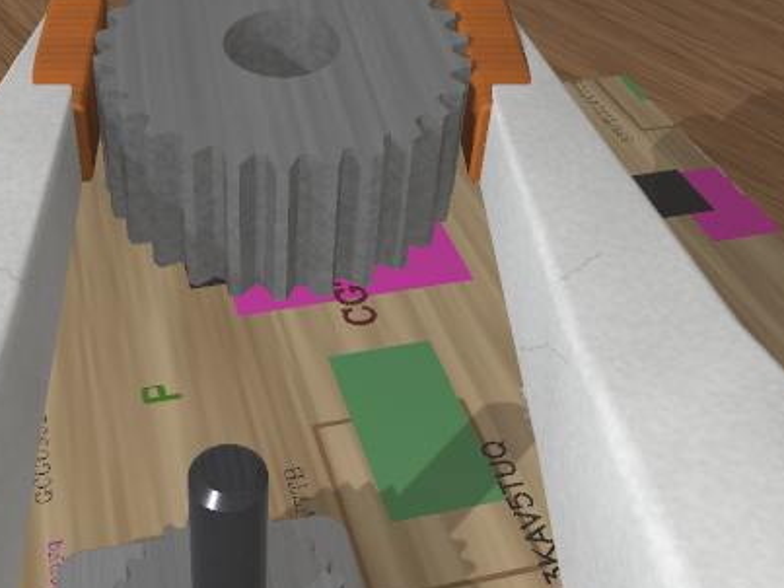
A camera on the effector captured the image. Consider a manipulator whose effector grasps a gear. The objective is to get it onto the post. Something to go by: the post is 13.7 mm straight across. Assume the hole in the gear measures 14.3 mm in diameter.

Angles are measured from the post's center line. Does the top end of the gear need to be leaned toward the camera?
No

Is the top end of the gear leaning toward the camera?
Yes

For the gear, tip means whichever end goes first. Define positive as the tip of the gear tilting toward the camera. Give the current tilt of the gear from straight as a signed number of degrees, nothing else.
-6

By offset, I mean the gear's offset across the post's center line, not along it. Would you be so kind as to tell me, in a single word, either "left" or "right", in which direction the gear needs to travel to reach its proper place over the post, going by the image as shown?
left

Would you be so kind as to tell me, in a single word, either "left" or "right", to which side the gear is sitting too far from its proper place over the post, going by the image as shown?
right

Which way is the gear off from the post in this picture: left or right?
right

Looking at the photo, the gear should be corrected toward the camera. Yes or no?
No

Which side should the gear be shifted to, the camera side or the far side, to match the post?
The far side, 5.9 mm.

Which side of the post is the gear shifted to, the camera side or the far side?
The camera side, 5.9 mm.
